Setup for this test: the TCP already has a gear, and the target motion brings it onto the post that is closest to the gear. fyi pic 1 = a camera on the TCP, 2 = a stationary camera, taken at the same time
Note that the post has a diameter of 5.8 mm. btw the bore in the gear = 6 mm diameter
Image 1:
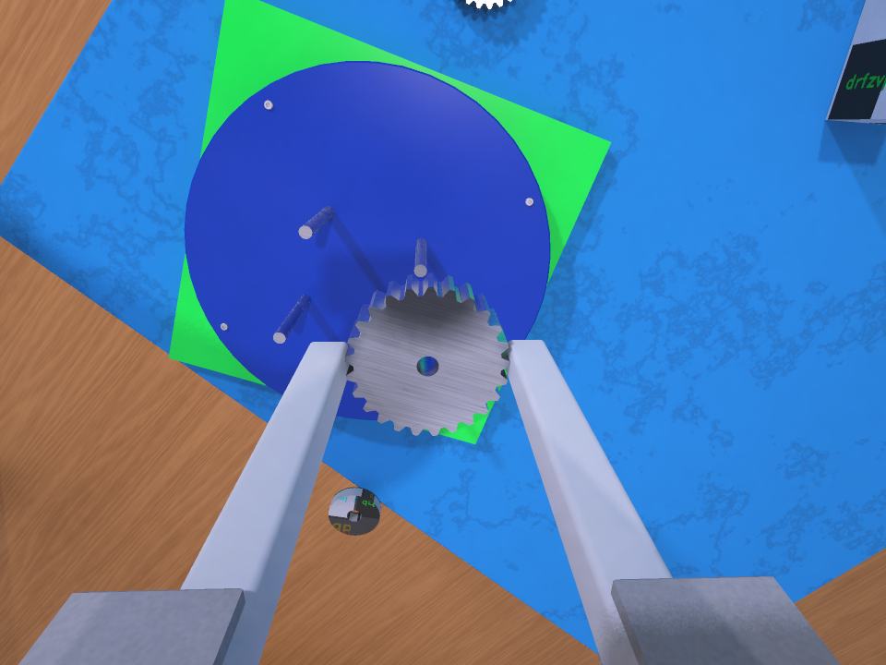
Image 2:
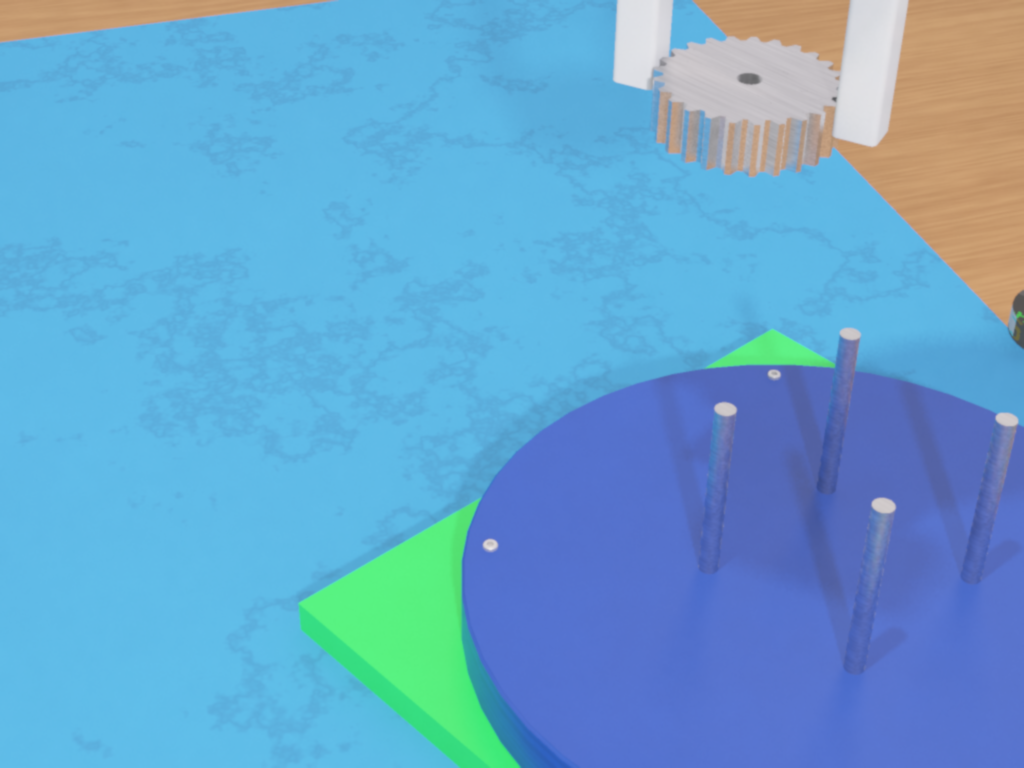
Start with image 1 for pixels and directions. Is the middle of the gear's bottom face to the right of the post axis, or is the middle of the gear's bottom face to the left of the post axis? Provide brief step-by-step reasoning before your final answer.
Leading end at (427, 346), post at (420, 270)
Gap along the axis ≈ 82.1 mm
Pushed straight on, it lands at (427, 271)
Its miss has a component of 6.5 px right
Scale that way ≈ 2.24 px/mm
Offset = 6.5 / 2.24 = 2.9 mm
Answer: Right
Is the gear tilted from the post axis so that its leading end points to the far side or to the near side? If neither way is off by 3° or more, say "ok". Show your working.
If it were straight, the gear would be seen about 24° from end-on
It's seen about 24° from end-on
Its back end leans 24 - 24 = 0°
Answer: ok
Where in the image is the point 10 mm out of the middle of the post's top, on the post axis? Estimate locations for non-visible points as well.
(420, 277)
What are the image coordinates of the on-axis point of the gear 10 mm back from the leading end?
(427, 361)
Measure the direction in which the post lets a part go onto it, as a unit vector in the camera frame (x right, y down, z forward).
[-0.03, -0.39, 0.92]
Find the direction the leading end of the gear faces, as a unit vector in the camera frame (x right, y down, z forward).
[-0.03, -0.39, 0.92]
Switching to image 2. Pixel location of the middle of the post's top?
(725, 409)
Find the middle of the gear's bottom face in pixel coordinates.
(744, 129)
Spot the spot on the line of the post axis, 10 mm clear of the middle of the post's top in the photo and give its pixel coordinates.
(728, 378)
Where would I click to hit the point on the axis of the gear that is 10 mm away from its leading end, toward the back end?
(748, 91)
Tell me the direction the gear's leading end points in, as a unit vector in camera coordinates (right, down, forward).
[-0.01, 0.80, 0.60]
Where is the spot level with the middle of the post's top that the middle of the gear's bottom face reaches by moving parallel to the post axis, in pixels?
(715, 405)
